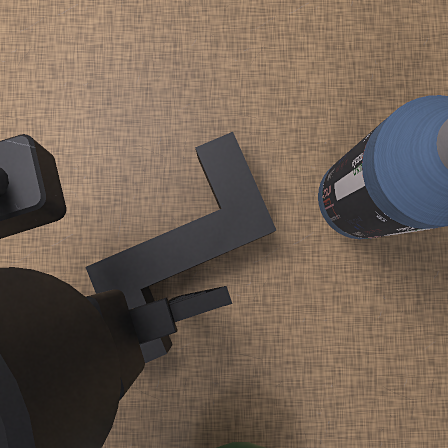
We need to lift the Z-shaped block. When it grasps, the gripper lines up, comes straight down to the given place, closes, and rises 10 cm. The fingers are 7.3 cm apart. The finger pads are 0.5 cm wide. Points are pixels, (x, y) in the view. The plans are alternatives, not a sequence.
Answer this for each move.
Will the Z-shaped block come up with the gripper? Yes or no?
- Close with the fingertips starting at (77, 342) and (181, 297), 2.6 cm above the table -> Yes
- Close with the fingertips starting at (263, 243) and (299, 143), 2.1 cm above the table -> No
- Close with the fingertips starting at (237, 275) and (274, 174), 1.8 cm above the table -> No
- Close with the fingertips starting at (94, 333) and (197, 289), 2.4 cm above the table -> Yes
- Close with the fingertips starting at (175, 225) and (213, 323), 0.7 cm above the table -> Yes
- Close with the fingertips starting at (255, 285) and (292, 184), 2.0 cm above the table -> No
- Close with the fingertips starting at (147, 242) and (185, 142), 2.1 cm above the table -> No
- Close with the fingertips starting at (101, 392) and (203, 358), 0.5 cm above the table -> No
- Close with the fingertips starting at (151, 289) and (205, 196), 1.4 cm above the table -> No
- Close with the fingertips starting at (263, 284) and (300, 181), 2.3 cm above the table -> No
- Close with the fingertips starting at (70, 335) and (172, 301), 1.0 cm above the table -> Yes
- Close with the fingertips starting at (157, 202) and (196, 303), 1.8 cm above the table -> Yes
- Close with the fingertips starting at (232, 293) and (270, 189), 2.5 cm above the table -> No
